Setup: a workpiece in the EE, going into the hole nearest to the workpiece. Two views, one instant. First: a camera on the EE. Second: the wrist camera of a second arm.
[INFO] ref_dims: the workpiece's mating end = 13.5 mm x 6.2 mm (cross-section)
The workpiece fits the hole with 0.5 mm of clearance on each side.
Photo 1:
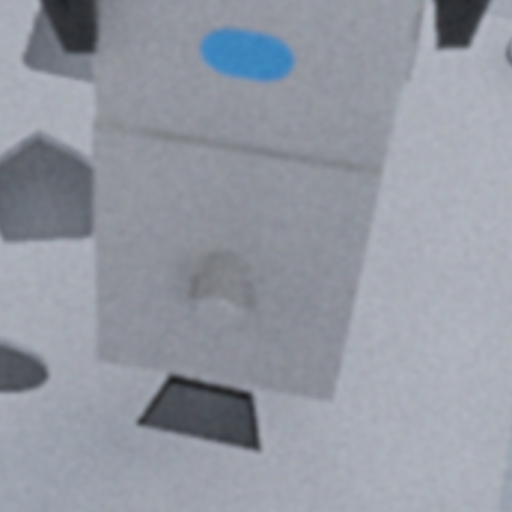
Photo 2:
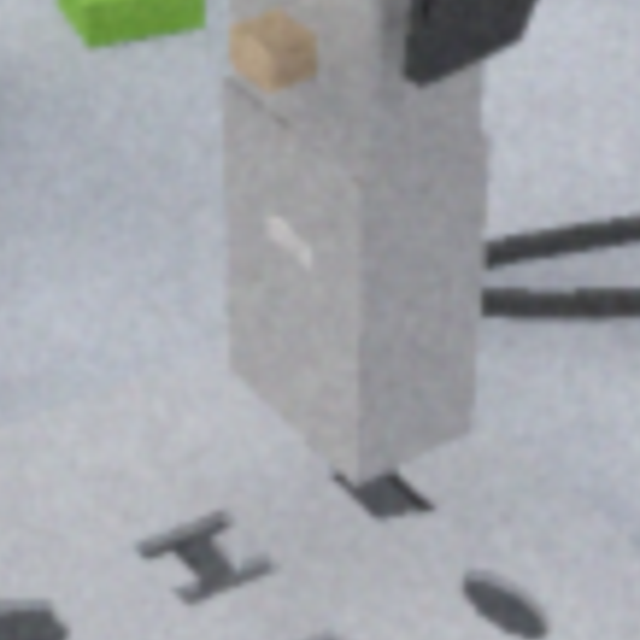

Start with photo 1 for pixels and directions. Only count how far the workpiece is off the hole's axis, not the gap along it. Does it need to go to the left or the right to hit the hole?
left
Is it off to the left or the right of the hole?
right
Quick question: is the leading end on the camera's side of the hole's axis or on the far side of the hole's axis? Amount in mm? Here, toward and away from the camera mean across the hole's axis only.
4.2 mm to the far side
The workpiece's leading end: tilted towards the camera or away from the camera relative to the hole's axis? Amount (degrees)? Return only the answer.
3 deg towards
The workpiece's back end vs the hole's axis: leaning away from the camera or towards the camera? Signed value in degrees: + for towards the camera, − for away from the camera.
-3
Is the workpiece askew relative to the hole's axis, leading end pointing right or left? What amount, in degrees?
2 deg right
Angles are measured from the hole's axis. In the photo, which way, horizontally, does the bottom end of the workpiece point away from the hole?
Right
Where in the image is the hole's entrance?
(204, 410)
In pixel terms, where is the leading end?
(223, 356)
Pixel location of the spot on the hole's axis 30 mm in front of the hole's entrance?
(224, 285)
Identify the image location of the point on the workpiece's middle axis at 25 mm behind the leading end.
(235, 235)
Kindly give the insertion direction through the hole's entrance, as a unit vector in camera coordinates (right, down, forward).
[-0.09, 0.42, 0.90]
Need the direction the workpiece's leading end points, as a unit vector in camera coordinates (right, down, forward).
[-0.06, 0.47, 0.88]
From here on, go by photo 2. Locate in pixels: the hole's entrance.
(377, 487)
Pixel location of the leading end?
(347, 454)
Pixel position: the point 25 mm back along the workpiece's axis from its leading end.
(350, 293)
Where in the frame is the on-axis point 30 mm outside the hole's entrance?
(387, 290)
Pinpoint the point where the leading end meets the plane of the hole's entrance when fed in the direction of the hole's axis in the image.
(346, 495)
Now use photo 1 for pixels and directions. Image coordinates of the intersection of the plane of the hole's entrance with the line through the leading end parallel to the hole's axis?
(219, 381)
